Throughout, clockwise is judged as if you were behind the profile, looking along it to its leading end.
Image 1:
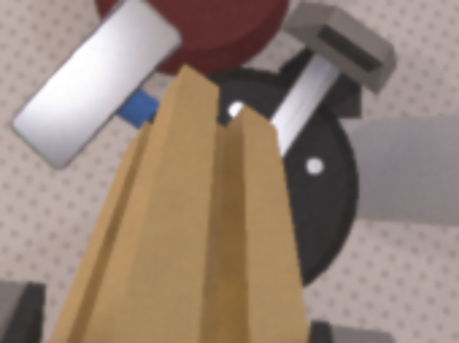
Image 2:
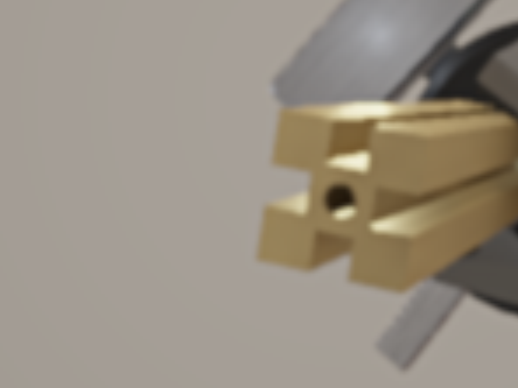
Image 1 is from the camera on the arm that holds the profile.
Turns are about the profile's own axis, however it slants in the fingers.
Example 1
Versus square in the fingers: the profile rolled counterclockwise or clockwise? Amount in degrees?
27 deg clockwise
